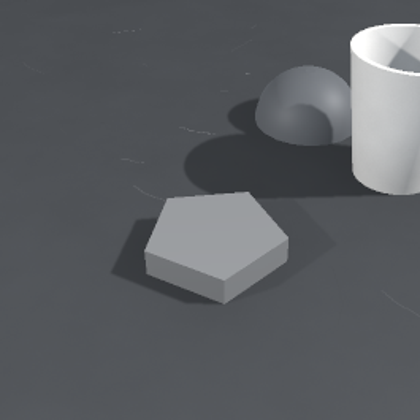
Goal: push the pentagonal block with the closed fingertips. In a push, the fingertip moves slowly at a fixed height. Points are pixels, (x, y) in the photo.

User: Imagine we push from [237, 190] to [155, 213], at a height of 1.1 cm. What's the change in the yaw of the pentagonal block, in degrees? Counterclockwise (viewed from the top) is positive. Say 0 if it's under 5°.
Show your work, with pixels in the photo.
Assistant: In the photo, it goes mostly left.
The center of mass is at [215, 241]. Projected to the push's height, it's at [214, 236].
The push's line passes above the center of mass.
Pushing left, above the center of mass, turns it counterclockwise.
Answer: 15
